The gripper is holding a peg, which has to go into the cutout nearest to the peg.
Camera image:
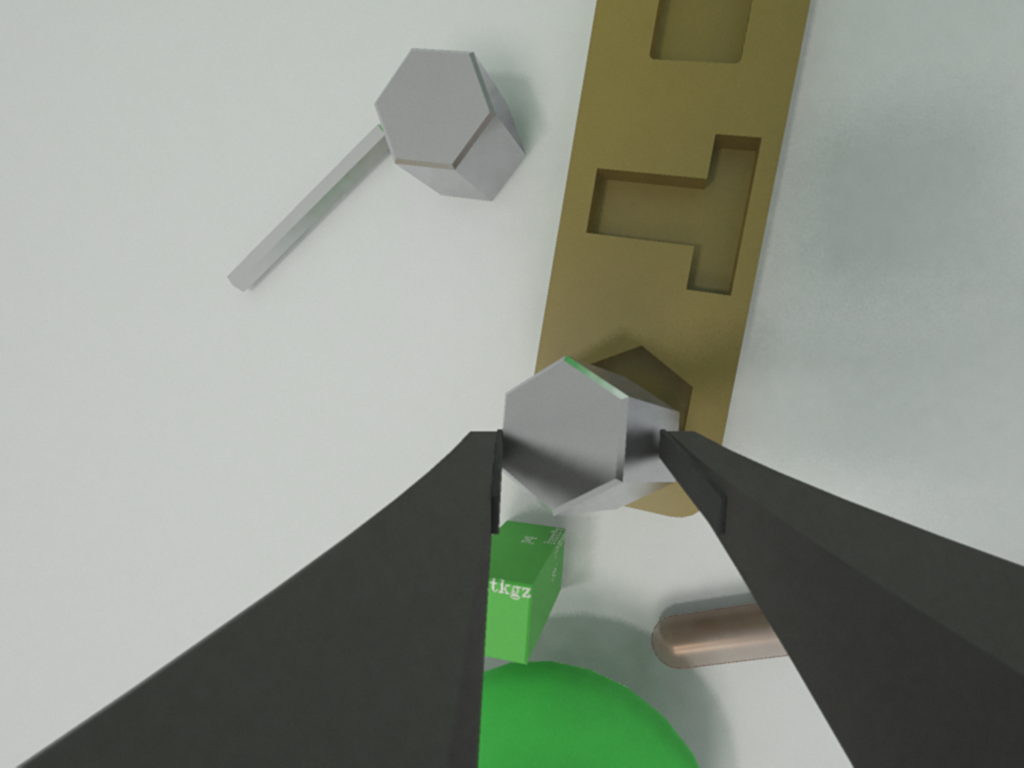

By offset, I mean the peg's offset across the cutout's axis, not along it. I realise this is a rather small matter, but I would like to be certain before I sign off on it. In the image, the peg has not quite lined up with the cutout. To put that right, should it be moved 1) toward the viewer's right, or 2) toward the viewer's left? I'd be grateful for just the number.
1

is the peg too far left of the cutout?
yes

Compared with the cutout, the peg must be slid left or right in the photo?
Right

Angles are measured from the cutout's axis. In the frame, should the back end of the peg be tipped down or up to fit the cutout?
down

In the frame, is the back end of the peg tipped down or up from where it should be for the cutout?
up

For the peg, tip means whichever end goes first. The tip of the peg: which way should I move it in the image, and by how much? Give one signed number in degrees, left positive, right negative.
18°

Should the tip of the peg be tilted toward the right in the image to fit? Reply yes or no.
no

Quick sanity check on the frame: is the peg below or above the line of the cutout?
Below

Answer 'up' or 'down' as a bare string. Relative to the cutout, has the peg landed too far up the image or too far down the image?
down

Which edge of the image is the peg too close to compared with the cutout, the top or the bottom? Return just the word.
bottom

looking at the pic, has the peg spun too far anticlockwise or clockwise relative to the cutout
anticlockwise

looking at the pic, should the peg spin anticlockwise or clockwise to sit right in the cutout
clockwise

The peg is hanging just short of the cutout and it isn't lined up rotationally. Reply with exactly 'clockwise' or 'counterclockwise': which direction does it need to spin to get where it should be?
clockwise
